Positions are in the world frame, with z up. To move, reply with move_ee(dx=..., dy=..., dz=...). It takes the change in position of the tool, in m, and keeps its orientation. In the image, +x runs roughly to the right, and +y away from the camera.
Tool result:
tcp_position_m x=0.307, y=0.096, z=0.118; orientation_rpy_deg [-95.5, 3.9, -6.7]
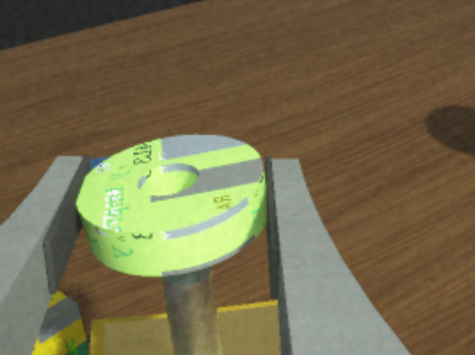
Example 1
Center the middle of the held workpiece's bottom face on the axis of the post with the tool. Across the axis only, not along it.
move_ee(dx=0.000, dy=0.000, dz=0.000)
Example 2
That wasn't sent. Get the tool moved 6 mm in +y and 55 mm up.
move_ee(dx=0.000, dy=0.006, dz=0.055)
